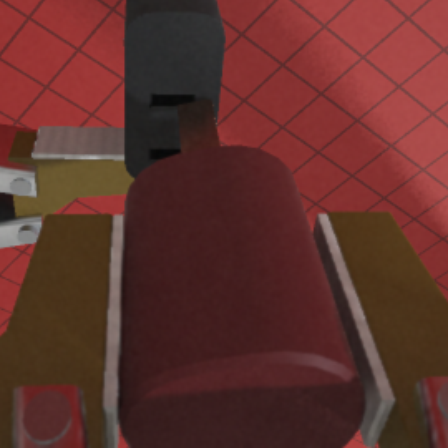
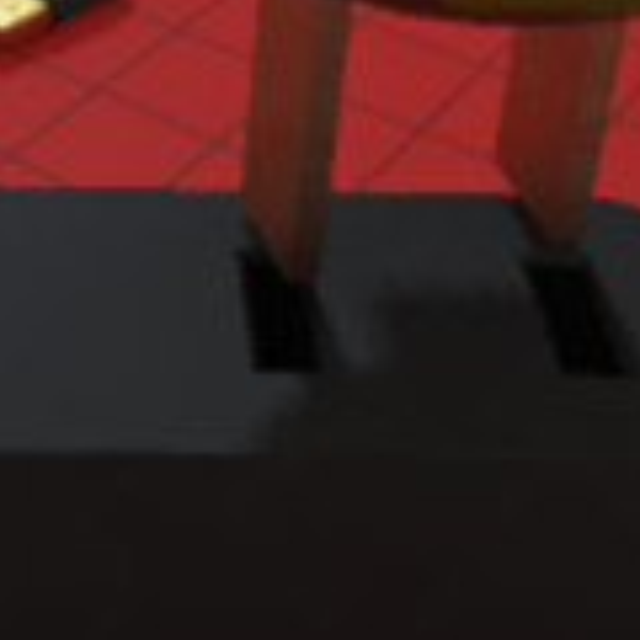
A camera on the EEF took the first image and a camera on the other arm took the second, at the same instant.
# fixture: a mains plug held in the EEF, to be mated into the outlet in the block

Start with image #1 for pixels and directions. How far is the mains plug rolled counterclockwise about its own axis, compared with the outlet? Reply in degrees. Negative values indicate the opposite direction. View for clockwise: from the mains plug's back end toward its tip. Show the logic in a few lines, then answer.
Across its tip, its midline runs from (184, 133) to (217, 127)
Matched to the outlet, that would run from (184, 130) to (217, 130)
So it's rolled about 14° counterclockwise
Answer: 14

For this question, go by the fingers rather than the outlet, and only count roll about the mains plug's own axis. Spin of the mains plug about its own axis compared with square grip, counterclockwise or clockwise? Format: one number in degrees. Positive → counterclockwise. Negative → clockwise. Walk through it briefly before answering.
Across its tip, its midline runs from (184, 133) to (217, 127)
Square in the fingers, that would run from (184, 130) to (217, 130)
So it's rolled about 14° counterclockwise
Answer: 14

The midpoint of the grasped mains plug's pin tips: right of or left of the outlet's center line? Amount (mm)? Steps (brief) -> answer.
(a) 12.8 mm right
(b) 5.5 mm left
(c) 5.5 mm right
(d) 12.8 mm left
Tip at (201, 130), outlet at (171, 129)
Gap along the axis ≈ 0.3 mm
Pushed straight in, it lands at (200, 129)
Its miss has a component of 29.7 px right
Scale that way ≈ 5.37 px/mm
Offset = 29.7 / 5.37 = 5.5 mm
Answer: c

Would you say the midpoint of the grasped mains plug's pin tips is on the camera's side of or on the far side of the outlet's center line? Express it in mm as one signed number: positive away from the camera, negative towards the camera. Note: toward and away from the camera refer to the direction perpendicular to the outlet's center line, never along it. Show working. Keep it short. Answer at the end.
Image #1: tip at (201, 130), outlet at (171, 129)
Image #2: tip at (409, 224), outlet at (429, 310)
Let g be the gap along the axis, d the offset away from image #1's camera, and s the offset to the right in image #1
s ≈ 5.5 mm
In image #1 it looks 0.6 mm out along the axis: 0.63 g + 0.78 d - 0.03 s = 0.6
In image #2 it looks -1.5 mm across the axis (right is positive): 0.92 d - 0.4 s = -1.5
Solving: g = 0.3 mm, d = 0.8 mm
Answer: 0.8
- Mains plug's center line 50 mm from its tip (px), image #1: (242, 418)
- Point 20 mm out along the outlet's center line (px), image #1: (177, 210)
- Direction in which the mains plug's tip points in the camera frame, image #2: [-0.04, 0.88, 0.48]
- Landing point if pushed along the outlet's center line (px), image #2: (408, 229)
